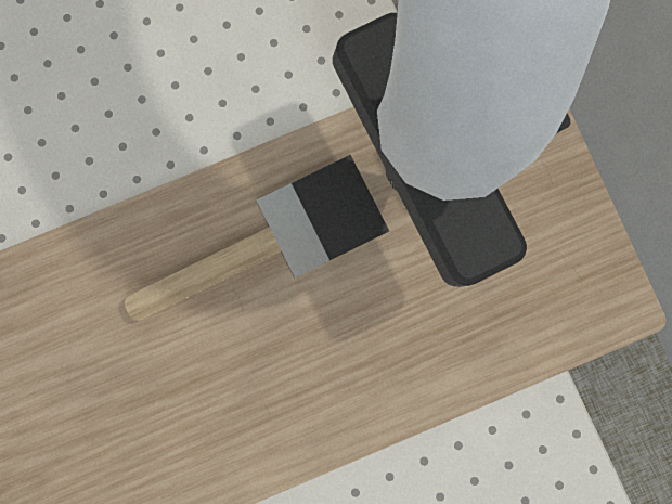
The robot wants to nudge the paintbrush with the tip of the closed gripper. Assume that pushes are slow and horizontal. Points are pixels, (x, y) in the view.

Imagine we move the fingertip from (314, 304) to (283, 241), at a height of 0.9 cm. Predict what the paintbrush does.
It slides along with almost no turn.
